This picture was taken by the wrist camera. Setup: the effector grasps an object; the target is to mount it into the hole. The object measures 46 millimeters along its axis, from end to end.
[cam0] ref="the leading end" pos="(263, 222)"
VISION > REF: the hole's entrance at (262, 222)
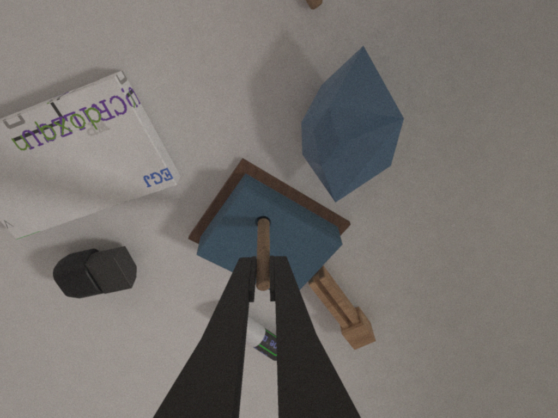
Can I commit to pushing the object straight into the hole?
Yes. It's lined up and straight, so slide it straight in.
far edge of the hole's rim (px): (262, 228)
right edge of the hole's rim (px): (270, 222)
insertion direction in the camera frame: [-0.03, -0.52, 0.85]
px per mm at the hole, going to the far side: 1.7

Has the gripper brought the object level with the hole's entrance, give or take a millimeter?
yes
